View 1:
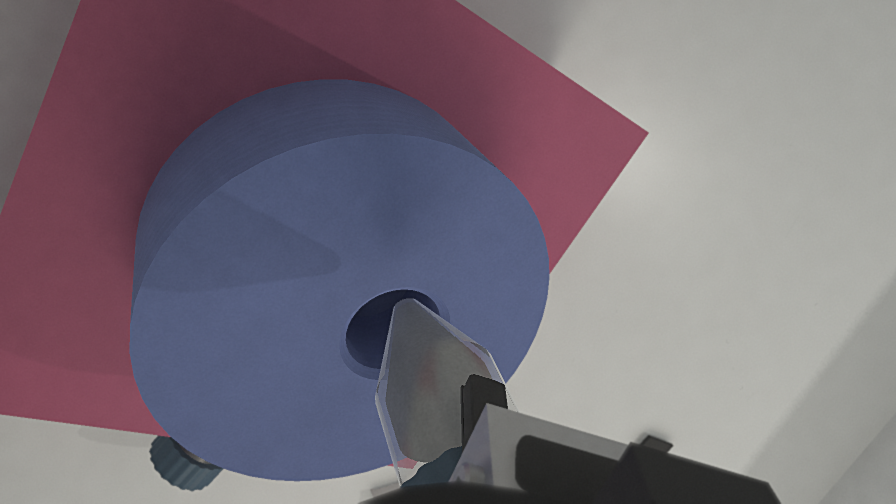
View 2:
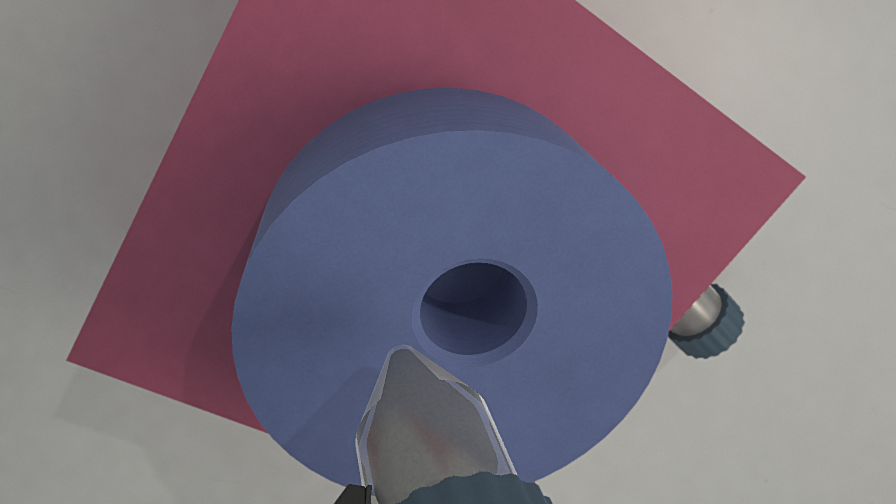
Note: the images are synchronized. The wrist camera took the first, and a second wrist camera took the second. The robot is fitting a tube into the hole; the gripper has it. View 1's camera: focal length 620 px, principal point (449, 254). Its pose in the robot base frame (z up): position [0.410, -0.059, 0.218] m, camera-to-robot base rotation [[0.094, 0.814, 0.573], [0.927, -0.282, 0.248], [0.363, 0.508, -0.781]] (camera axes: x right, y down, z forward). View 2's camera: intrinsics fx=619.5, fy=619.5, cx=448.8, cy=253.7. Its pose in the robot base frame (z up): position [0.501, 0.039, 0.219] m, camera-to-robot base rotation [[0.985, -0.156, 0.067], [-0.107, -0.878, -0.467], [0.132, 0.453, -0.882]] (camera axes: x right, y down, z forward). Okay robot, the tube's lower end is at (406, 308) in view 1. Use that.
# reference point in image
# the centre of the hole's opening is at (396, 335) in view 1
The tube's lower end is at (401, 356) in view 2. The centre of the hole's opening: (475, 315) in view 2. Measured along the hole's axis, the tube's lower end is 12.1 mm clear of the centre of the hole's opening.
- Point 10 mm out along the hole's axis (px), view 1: (409, 361)
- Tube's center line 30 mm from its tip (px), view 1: (450, 419)
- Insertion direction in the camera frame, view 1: [-0.36, -0.51, 0.78]
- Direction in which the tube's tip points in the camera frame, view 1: [-0.32, -0.61, 0.72]
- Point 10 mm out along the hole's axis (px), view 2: (483, 341)
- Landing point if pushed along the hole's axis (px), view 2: (397, 323)
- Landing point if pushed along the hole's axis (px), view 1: (390, 278)
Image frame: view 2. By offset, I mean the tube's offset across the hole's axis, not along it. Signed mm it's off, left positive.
17 mm
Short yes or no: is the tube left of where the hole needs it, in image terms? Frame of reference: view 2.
Yes
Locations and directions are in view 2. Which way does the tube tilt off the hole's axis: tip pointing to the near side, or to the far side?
Near side
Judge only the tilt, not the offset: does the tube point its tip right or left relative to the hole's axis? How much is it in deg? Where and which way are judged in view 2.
Left, 6°
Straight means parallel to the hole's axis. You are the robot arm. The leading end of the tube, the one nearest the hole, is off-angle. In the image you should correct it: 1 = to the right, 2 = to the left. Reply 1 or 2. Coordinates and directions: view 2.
1
